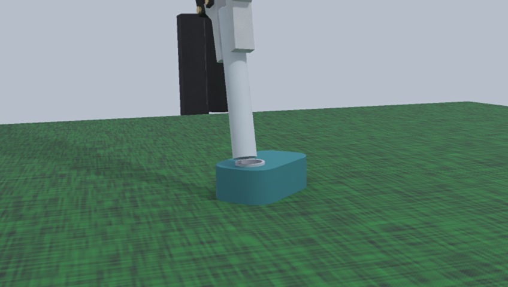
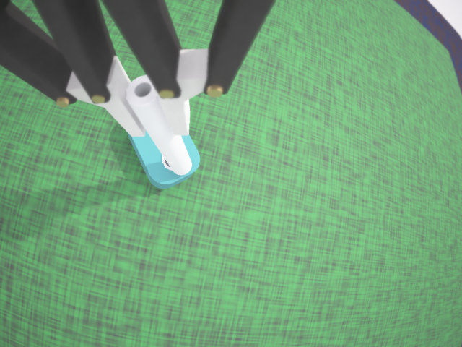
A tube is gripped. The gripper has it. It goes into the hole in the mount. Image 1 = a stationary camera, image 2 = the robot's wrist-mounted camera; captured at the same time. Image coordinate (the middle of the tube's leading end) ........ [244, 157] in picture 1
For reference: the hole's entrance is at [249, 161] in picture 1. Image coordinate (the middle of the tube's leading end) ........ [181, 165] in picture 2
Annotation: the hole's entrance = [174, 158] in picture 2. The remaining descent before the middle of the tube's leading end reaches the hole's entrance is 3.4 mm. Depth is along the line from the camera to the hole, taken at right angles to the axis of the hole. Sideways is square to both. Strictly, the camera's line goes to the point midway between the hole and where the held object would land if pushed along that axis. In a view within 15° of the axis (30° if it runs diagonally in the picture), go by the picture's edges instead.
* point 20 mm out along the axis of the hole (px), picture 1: [249, 127]
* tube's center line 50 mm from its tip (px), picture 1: [236, 73]
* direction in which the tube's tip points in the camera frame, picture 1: [0.10, 0.98, -0.14]
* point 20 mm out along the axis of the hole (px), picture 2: [178, 149]
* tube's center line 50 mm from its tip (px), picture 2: [165, 133]
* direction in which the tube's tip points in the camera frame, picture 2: [0.00, 0.27, 0.96]
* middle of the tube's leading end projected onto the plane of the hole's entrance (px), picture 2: [180, 166]
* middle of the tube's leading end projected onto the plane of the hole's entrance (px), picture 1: [245, 163]

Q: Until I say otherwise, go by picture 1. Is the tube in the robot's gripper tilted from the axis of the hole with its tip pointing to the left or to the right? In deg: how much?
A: right, 5°

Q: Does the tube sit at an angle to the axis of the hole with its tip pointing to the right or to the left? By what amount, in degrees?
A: right, 5°

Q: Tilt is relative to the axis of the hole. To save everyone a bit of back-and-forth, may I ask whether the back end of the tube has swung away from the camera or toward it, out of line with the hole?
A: Away

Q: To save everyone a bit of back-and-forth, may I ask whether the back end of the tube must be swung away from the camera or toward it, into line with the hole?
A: Toward

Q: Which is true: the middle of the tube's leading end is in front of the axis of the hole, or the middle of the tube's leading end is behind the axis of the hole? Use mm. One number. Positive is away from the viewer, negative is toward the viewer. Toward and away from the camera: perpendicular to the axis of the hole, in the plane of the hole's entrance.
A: -6.5

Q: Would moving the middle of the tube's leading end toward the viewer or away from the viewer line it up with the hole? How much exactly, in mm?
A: away, 6.5 mm
